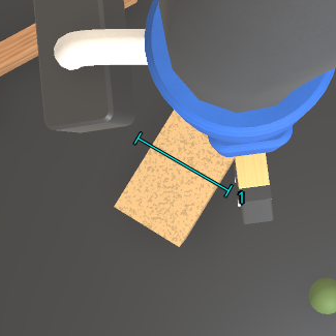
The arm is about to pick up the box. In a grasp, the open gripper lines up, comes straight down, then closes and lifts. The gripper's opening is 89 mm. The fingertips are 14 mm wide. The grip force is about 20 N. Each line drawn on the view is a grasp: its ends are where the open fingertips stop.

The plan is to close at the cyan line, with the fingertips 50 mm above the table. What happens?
It's held firmly, and lifts cleanly.
